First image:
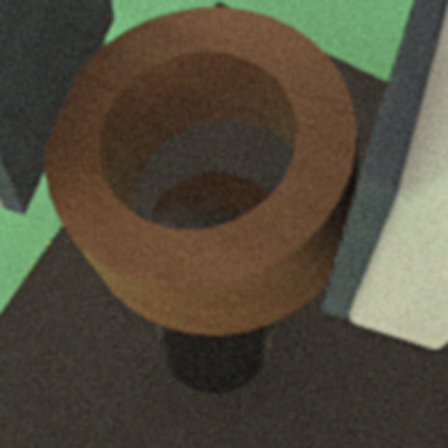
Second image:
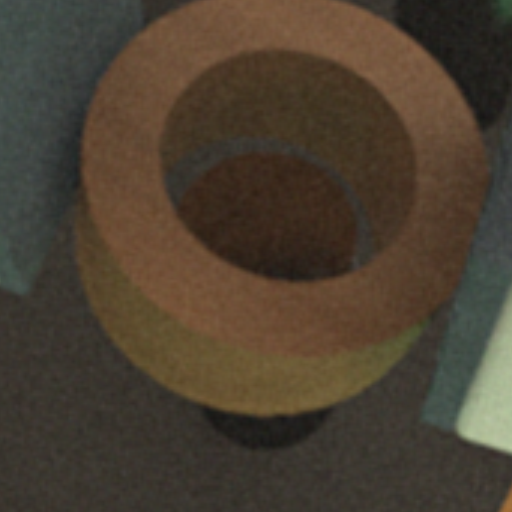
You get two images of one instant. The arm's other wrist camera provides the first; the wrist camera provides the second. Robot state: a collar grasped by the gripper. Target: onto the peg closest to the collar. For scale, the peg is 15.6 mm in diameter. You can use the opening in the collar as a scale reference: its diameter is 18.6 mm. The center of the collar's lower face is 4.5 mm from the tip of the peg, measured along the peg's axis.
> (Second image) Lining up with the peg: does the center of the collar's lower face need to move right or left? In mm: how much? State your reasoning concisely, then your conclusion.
Lower end at [259, 238], peg at [264, 231]
Gap along the axis ≈ 4.5 mm
Pushed straight on, it lands at [260, 261]
Its miss has a component of 5.1 px left
Scale that way ≈ 11.96 px/mm
Offset = 5.1 / 11.96 = 0.4 mm
Answer: right, 0.4 mm

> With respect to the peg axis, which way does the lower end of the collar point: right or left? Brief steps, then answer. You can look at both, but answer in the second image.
Lower end at [259, 238]
10 mm back along its center line: [281, 183]
If it were straight, that would be at [258, 180]
The difference has a component of 22.6 px right
At about 13.62 px/mm, that's 22.6 / 13.62 = 1.7 mm
Its top leans asin(1.7 / 10) = 10° that way, so its lower end points left
Answer: left

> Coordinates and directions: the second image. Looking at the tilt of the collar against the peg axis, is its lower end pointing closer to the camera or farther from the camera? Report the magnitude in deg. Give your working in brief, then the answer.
Lower end at [259, 238]
10 mm back along its center line: [281, 183]
If it were straight, that would be at [258, 180]
The difference has a component of 2.8 px closer to the camera
At about 12.02 px/mm, that's 2.8 / 12.02 = 0.2 mm
Its top leans asin(0.2 / 10) = 1° that way, so its lower end points farther from the camera
Answer: farther, 1°

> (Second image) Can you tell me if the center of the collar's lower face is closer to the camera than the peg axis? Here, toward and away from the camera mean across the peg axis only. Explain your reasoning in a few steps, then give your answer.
The second image: lower end at [259, 238], peg at [264, 231]
The first image: lower end at [220, 198], peg at [216, 238]
Let g be the gap along the axis, d the offset away from the second image's camera, and s the offset to the right in the second image
s ≈ -0.4 mm
In the second image it looks -0.5 mm out along the axis: 0.43 g + 0.9 d = -0.5
In the first image it looks 4.2 mm out along the axis: 0.36 g - 0.93 d - 0.03 s = 4.2
Solving: g = 4.6 mm, d = -2.7 mm
Answer: yes
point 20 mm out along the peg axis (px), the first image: [217, 156]
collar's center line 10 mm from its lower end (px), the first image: [203, 155]
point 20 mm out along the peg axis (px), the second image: [263, 111]
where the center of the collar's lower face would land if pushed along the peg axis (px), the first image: [219, 215]

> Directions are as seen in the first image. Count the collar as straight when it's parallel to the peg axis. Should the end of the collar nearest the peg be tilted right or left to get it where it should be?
left

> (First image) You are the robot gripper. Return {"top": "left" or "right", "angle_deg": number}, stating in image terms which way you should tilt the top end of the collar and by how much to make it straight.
{"top": "right", "angle_deg": 10}
